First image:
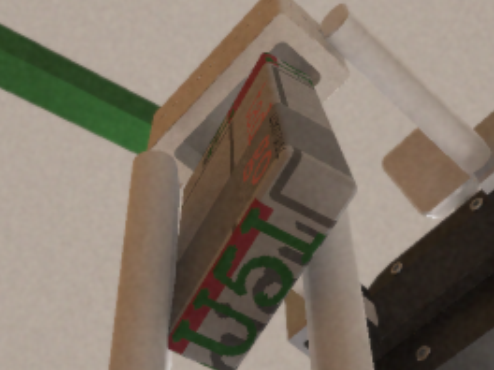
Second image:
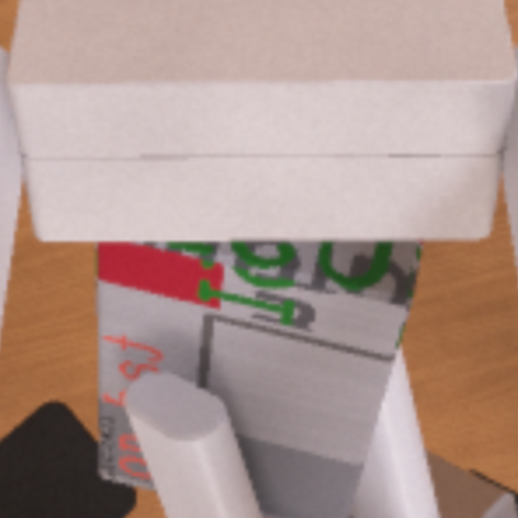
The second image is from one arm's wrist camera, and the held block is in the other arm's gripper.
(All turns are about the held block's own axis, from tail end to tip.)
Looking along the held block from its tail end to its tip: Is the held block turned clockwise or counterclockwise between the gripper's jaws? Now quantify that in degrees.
clockwise, 30°
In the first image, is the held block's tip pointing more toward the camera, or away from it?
away
